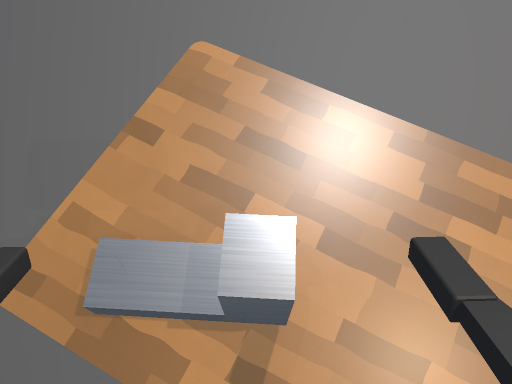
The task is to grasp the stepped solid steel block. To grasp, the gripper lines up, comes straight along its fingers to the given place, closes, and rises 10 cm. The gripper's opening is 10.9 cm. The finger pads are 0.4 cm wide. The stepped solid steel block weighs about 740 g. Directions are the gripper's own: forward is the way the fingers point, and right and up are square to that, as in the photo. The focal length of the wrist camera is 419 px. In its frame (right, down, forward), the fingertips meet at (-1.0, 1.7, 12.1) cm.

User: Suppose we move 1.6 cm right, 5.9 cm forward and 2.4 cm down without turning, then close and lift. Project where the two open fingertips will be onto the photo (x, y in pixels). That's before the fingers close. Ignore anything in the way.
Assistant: (144, 232) and (391, 226)

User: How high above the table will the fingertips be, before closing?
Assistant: 4.3 cm

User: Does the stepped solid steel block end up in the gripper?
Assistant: Yes
